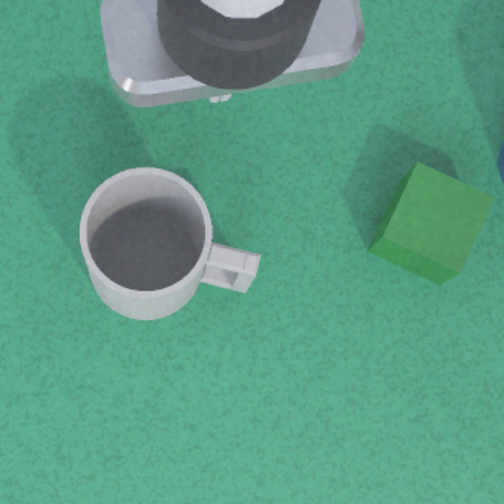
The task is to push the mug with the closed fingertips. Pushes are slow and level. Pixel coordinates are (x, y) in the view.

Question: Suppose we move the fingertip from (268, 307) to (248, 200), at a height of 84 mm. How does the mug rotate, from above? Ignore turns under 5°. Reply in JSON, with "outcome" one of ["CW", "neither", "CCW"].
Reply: {"outcome": "CCW"}
